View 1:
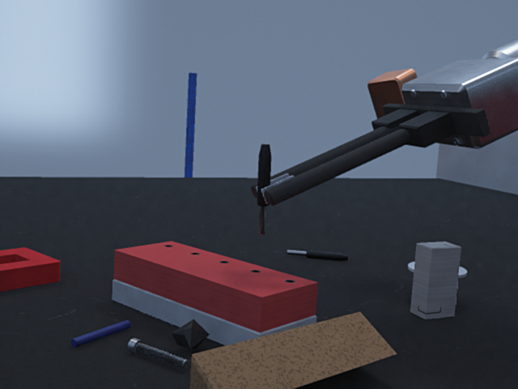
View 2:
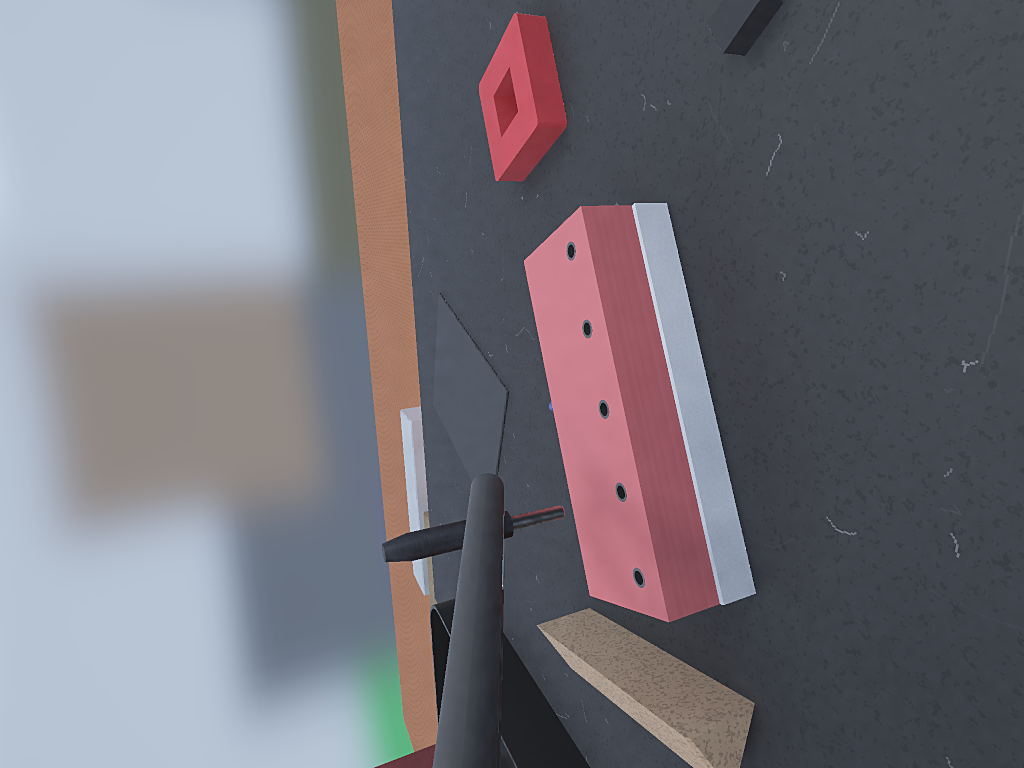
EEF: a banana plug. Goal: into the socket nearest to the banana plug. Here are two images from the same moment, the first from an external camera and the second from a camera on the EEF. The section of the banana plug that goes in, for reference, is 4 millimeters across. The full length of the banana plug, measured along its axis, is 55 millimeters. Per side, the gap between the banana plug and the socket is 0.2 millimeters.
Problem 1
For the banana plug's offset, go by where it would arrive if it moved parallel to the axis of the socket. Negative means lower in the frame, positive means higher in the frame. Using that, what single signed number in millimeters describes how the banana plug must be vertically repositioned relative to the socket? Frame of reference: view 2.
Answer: +1.5 mm

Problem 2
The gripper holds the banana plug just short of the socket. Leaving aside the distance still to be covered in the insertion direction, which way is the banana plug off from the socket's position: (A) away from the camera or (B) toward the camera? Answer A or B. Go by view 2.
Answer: B
